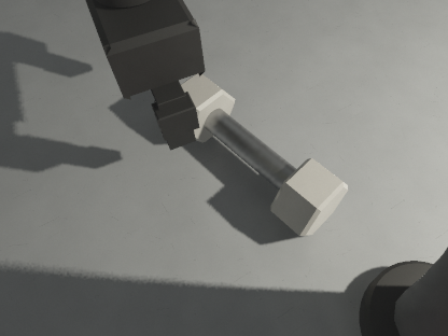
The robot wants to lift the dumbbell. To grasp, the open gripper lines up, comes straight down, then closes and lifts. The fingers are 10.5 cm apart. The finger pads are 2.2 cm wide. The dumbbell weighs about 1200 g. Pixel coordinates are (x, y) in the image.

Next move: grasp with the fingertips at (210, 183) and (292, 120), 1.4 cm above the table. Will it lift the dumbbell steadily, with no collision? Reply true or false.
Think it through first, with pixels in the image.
Way in: clear.
The fingers overlap it by 2.5 cm from their tips.
Width at the pads: 2.3 cm
Once gripped, the pads press on it head-on.
Weight: about 1200 g
Center of mass: (251, 149), 0.4 cm horizontally from the middle of where it's gripped
The pads can hold that.
Answer: true
